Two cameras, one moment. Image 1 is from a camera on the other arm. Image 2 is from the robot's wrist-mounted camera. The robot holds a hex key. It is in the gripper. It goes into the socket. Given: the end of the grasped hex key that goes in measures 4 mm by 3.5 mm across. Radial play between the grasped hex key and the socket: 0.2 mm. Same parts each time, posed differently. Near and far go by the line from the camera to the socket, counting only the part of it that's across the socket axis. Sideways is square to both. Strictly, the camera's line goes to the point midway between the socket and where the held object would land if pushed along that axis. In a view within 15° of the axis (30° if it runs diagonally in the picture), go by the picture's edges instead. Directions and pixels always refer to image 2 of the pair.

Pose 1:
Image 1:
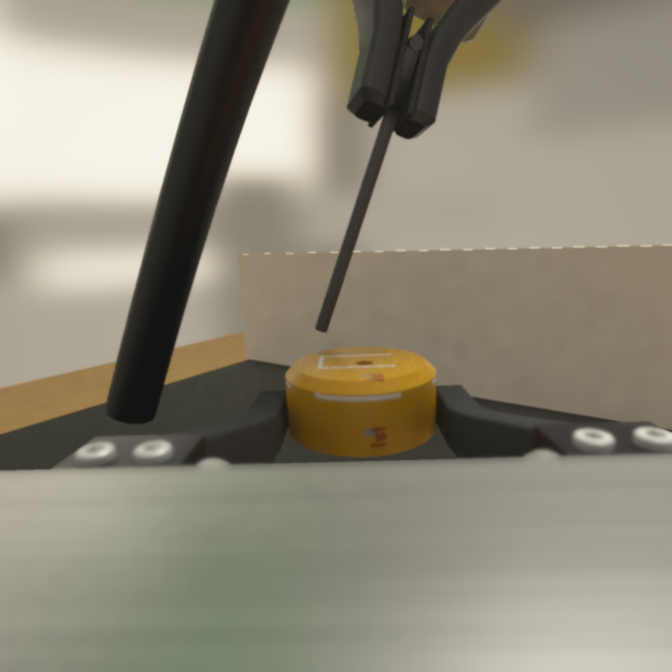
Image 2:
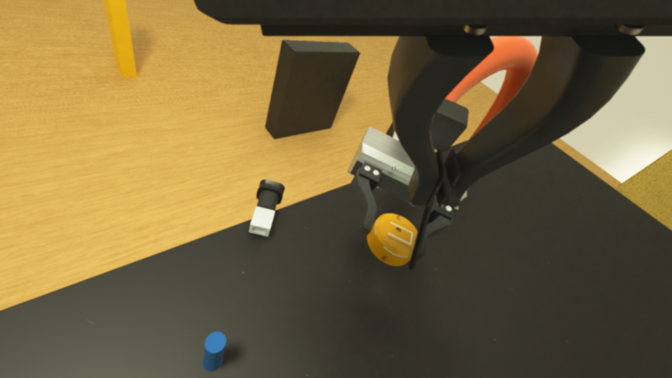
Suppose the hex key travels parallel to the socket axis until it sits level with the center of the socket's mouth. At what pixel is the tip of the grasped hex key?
(409, 269)

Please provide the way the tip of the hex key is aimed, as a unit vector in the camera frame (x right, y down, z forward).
[0.00, 0.77, 0.64]

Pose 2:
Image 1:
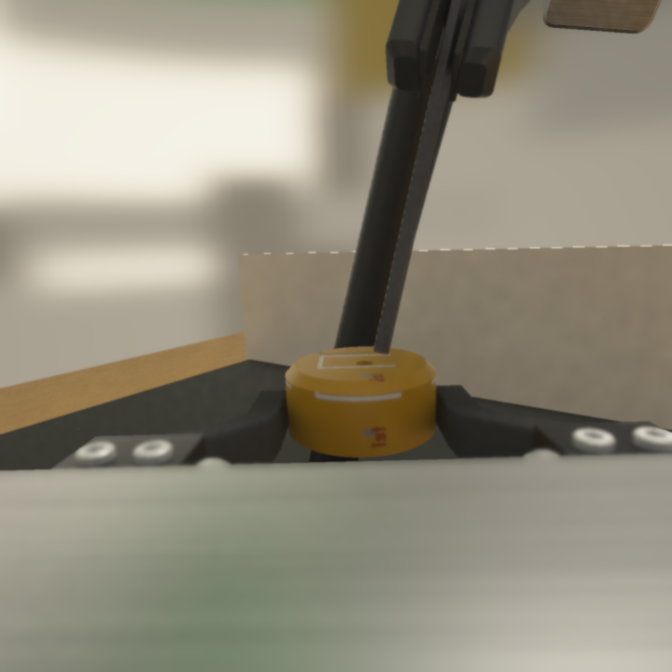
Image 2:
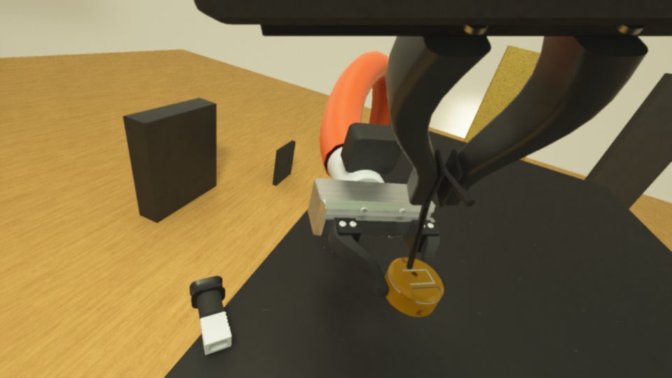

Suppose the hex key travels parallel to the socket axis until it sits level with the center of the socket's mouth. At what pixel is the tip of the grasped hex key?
(407, 270)

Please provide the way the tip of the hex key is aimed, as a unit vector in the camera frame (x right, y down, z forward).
[0.00, 0.77, 0.64]
